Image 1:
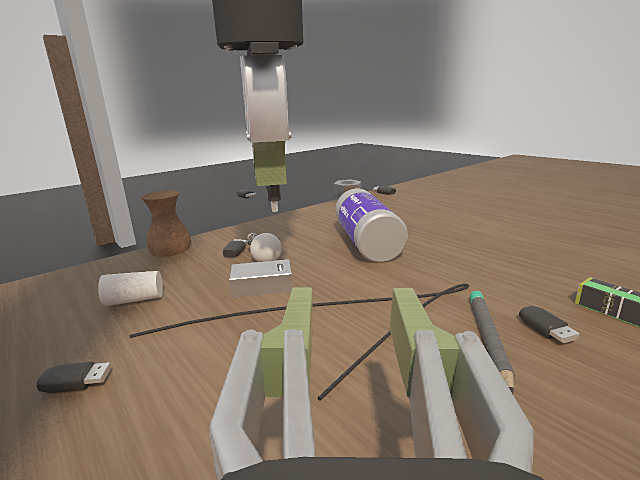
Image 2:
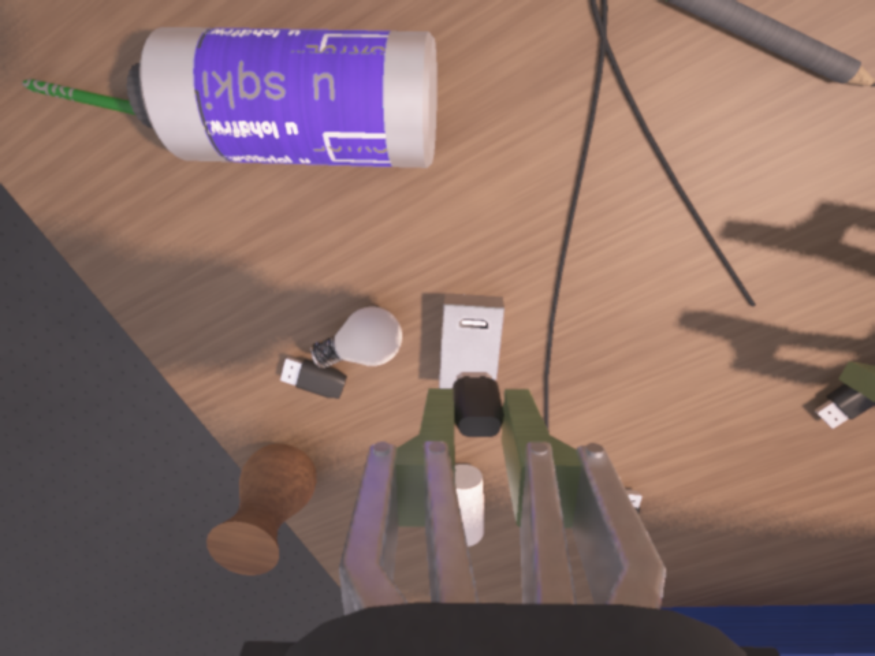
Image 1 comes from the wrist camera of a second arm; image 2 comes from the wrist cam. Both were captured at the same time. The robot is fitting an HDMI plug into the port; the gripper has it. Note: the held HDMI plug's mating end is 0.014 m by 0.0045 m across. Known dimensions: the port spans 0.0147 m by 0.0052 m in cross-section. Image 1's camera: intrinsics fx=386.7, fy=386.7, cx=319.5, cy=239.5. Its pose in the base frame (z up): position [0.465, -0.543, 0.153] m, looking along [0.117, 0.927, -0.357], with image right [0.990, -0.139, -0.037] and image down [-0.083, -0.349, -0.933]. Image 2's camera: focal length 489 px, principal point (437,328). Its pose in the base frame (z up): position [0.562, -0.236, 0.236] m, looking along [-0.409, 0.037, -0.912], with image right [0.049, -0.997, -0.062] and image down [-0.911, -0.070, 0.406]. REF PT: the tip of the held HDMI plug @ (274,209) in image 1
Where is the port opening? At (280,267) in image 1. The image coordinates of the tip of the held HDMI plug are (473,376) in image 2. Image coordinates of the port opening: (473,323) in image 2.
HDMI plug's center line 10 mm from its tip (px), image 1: (273,197)
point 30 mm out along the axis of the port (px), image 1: (277,233)
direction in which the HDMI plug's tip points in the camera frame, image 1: [0.02, 0.92, 0.40]
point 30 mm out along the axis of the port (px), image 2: (474,351)
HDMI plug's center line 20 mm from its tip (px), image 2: (477,404)
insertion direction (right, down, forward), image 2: [0.06, -0.41, 0.91]
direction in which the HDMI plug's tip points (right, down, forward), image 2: [0.01, -0.40, 0.92]
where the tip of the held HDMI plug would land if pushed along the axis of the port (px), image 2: (473,325)
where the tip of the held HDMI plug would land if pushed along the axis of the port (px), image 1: (279,267)

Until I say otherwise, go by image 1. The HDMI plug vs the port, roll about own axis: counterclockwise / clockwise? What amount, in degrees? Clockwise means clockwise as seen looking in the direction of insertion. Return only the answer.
3 deg counterclockwise

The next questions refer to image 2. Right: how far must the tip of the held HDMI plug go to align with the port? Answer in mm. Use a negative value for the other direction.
0
